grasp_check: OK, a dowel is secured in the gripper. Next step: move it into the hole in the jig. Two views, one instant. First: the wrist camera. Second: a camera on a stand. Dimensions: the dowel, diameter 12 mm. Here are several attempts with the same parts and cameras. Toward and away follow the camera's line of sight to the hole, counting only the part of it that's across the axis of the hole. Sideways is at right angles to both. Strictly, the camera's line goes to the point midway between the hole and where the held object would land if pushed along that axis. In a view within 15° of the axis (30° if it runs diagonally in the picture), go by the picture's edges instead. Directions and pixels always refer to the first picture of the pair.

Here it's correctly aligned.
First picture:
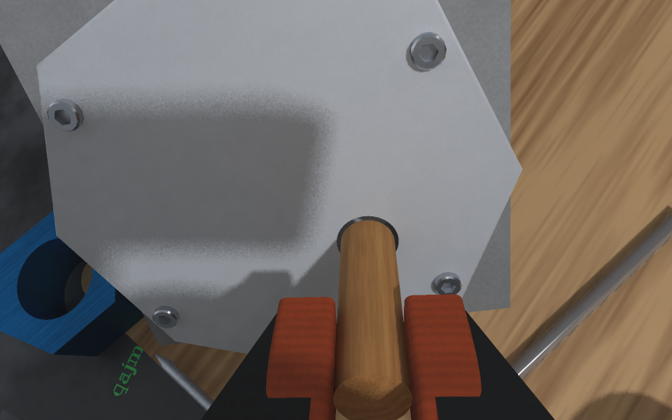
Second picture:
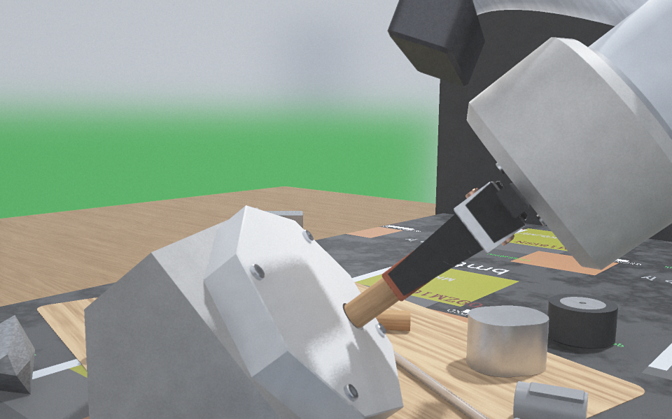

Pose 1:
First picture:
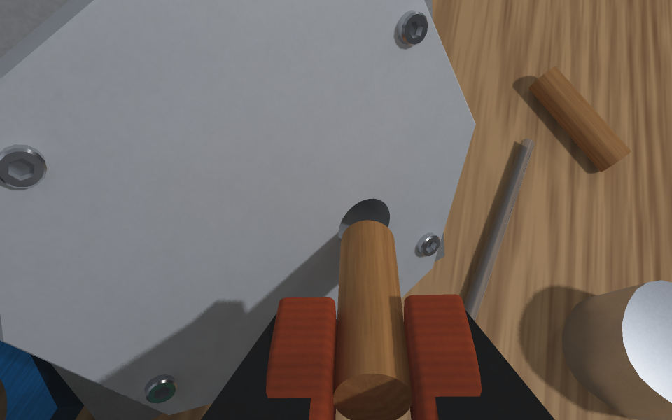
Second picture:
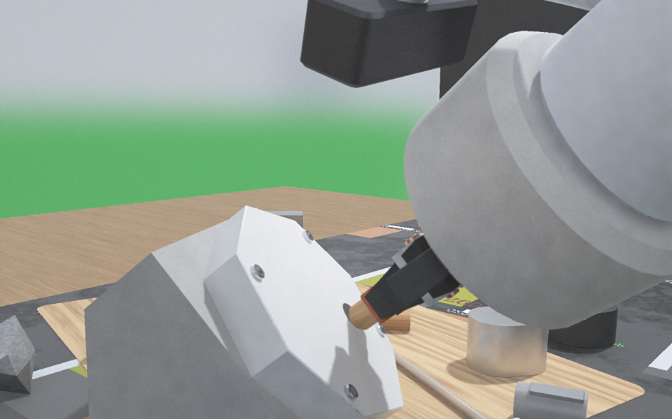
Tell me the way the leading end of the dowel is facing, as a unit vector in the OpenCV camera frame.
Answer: [0.04, -0.53, 0.85]

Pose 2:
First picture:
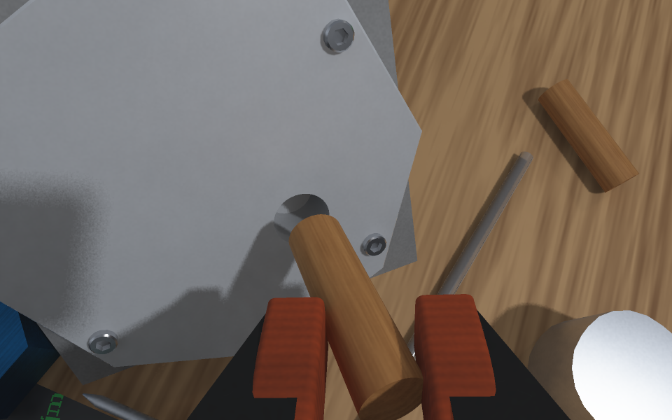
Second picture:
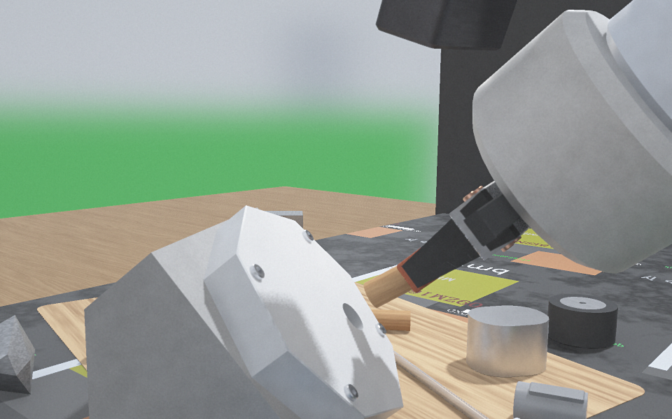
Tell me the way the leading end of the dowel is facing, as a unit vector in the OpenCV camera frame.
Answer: [-0.33, -0.59, 0.74]

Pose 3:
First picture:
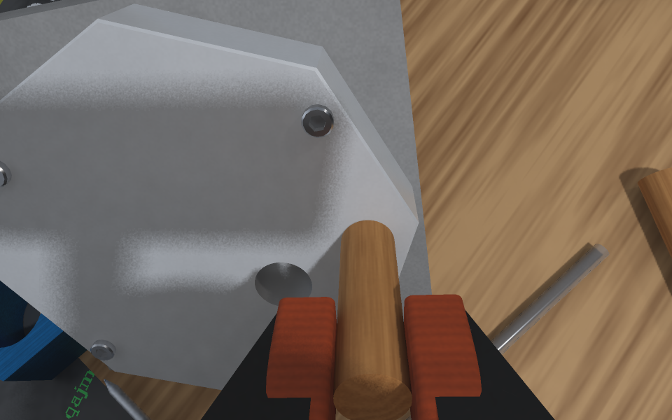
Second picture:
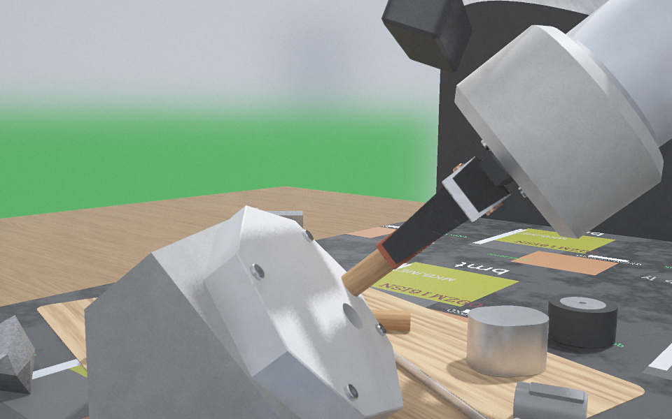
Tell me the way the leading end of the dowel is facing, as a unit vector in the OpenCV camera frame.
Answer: [0.04, -0.53, 0.85]
